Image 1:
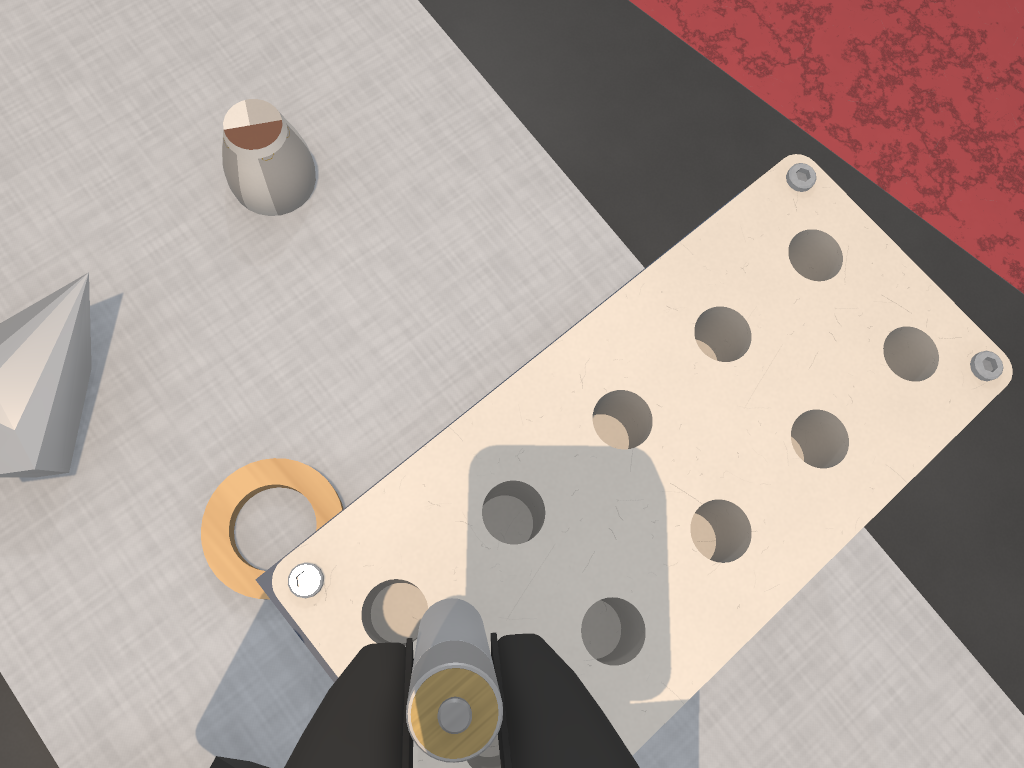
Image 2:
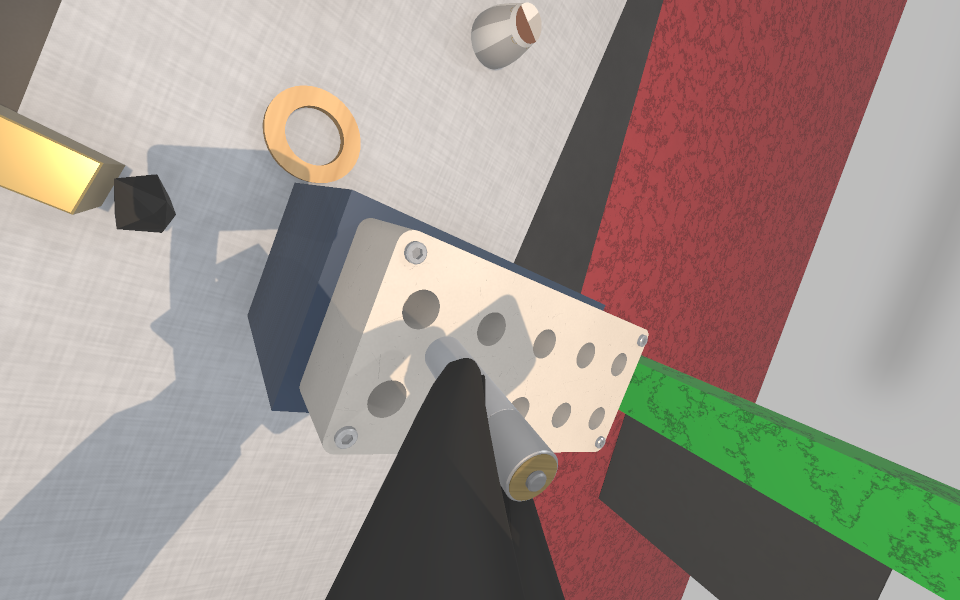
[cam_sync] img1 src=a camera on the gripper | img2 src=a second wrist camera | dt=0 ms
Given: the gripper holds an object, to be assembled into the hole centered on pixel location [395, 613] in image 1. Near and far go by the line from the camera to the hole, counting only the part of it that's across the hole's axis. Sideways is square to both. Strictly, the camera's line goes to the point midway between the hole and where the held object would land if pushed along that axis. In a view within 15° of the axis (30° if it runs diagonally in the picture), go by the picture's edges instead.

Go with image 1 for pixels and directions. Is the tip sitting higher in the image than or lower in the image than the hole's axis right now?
lower
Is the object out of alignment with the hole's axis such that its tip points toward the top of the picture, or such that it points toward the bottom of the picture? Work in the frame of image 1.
up
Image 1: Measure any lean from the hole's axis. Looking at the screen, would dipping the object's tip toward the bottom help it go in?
Yes
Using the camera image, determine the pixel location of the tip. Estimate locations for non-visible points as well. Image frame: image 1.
(451, 631)
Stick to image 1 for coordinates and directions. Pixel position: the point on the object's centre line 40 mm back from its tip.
(454, 702)
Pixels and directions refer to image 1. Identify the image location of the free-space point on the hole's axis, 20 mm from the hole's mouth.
(388, 613)
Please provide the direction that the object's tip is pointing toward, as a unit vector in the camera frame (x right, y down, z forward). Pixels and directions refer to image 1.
[-0.08, 0.10, 0.99]
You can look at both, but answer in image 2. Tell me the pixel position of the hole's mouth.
(421, 309)
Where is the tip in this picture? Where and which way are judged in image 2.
(443, 353)
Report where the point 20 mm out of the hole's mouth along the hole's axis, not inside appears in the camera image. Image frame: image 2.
(459, 334)
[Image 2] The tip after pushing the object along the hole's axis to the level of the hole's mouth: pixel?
(427, 341)
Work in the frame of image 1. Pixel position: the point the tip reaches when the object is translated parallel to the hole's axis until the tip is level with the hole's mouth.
(450, 629)
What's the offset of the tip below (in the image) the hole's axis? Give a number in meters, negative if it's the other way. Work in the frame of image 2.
0.0061
